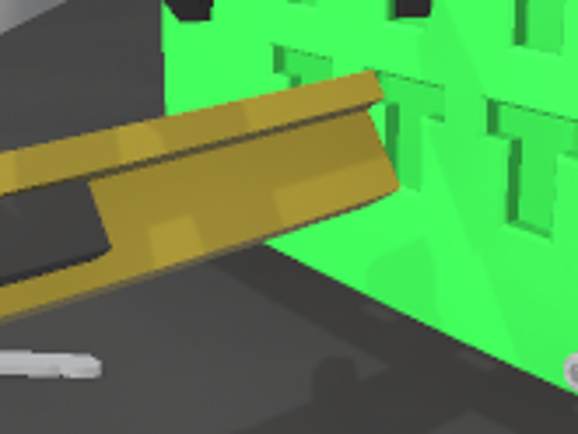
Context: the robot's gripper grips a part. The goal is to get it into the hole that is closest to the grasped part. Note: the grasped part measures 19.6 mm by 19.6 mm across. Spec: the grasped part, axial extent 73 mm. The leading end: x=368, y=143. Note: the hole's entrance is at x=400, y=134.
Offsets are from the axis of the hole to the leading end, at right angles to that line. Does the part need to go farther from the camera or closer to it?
Farther from the camera, by 4.2 mm.
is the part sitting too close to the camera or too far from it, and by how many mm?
too close to the camera, 4.2 mm
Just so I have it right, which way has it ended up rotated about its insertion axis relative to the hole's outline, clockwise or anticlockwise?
Anticlockwise
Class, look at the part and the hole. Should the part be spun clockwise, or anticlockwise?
clockwise
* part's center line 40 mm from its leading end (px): x=166, y=200
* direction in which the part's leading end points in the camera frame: [0.75, -0.15, 0.65]
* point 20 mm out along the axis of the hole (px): x=313, y=155
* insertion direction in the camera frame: [0.76, -0.11, 0.64]
